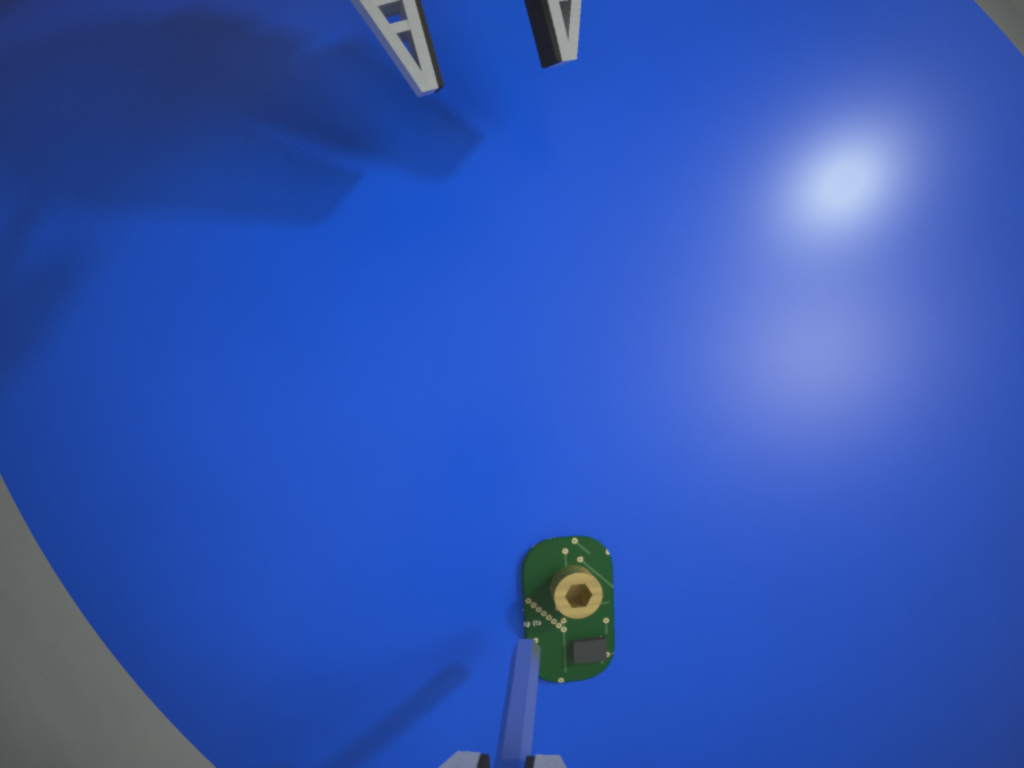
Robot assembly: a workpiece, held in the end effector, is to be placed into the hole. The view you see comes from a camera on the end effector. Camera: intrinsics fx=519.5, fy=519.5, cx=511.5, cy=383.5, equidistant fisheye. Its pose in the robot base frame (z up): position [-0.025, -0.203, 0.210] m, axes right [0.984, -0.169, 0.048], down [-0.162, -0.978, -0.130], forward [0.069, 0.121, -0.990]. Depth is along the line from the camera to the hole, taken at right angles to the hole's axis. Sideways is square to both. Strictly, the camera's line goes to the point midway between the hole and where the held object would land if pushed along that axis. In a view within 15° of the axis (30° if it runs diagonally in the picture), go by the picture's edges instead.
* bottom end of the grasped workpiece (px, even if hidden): x=526, y=646
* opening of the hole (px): x=578, y=595
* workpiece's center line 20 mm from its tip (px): x=520, y=696
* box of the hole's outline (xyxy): [565, 583, 591, 608]
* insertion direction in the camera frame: [-0.05, 0.13, 0.99]
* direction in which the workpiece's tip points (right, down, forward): [0.10, -0.23, 0.97]
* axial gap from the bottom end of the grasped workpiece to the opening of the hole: 5.5 mm
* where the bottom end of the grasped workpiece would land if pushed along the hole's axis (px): x=525, y=639
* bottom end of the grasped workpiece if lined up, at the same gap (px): x=581, y=601
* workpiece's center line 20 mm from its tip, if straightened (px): x=532, y=674
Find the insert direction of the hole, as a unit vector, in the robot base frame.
[0.00, 0.00, -1.00]
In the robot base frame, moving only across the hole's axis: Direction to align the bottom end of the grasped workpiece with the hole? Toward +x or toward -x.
+x
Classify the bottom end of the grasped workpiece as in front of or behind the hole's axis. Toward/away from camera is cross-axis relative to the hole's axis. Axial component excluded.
behind
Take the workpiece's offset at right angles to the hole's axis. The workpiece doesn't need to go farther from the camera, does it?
No, it doesn't.
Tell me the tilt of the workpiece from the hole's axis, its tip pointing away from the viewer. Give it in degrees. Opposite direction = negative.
-17
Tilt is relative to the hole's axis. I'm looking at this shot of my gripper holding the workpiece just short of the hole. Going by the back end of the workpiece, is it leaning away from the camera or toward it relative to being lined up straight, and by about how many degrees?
Away from the camera, 17°
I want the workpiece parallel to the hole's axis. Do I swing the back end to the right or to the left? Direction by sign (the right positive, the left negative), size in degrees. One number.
15
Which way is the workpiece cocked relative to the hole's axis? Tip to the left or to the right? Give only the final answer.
right
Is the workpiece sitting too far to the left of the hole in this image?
Yes
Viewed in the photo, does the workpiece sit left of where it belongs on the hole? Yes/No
Yes
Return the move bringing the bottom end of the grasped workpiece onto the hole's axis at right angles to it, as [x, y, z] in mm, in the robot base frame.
[17.5, 10.5, 0.0]
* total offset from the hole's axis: 20.4 mm
